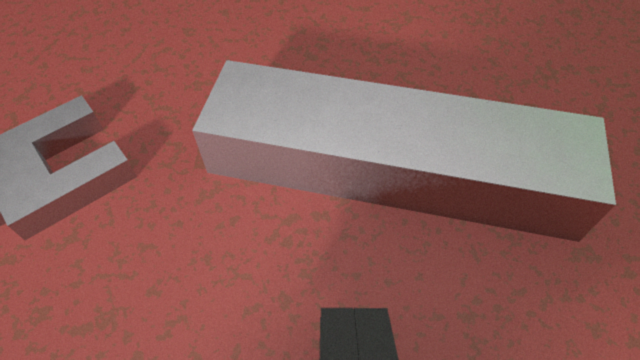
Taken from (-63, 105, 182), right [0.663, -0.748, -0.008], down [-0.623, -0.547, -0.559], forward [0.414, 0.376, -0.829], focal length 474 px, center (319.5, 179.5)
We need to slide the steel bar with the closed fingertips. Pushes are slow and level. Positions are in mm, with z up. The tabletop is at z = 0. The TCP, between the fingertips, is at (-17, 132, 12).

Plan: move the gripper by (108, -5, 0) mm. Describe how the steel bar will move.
It slides, and turns counterclockwise by about 25° (seen from above).

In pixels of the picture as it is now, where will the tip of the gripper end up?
(515, 151)

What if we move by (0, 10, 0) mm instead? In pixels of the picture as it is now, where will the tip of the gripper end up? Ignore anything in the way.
(332, 307)
